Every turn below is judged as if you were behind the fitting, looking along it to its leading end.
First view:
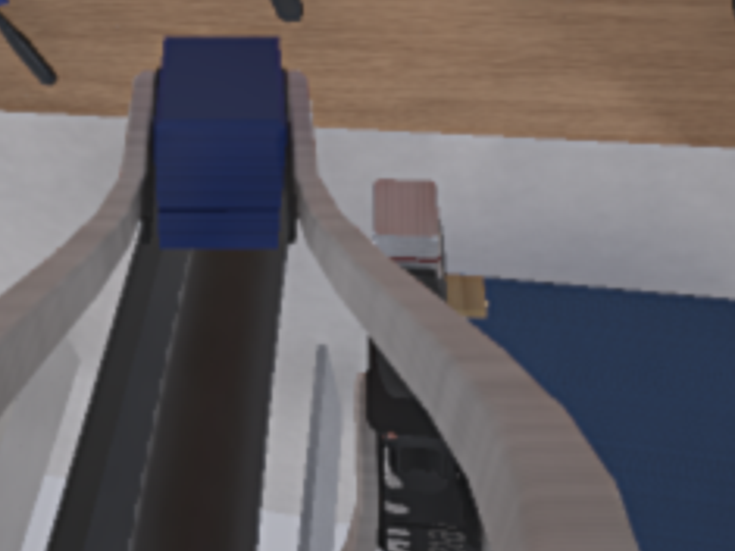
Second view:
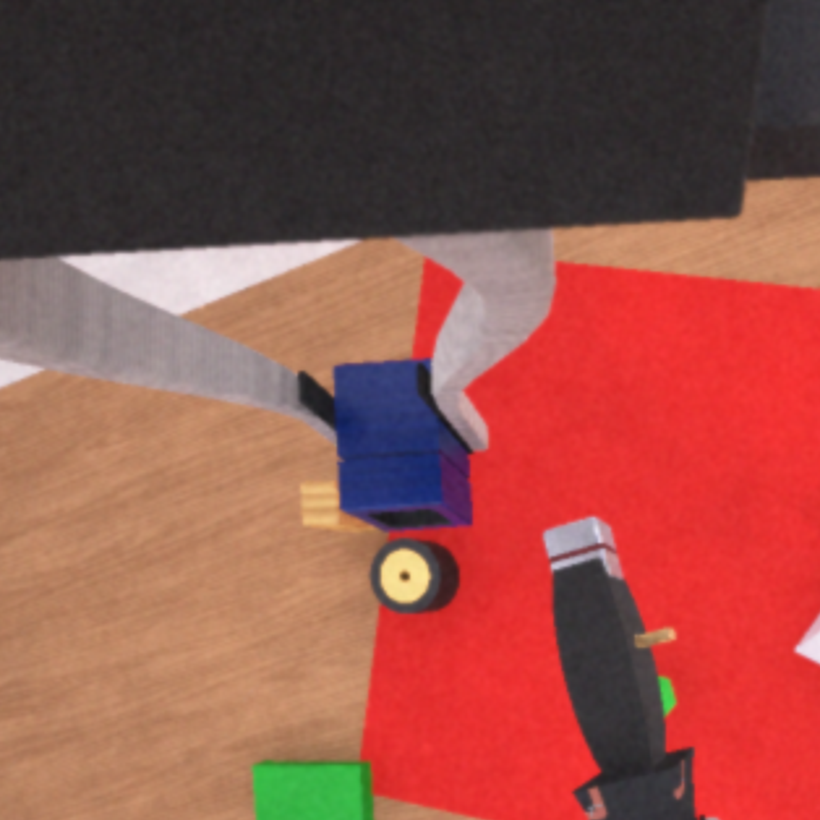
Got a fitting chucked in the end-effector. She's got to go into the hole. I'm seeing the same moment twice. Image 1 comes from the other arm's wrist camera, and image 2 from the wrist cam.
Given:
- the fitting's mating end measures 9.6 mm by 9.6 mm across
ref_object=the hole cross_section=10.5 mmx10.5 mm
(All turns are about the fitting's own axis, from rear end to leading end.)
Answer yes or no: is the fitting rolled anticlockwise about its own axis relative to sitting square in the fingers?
Yes
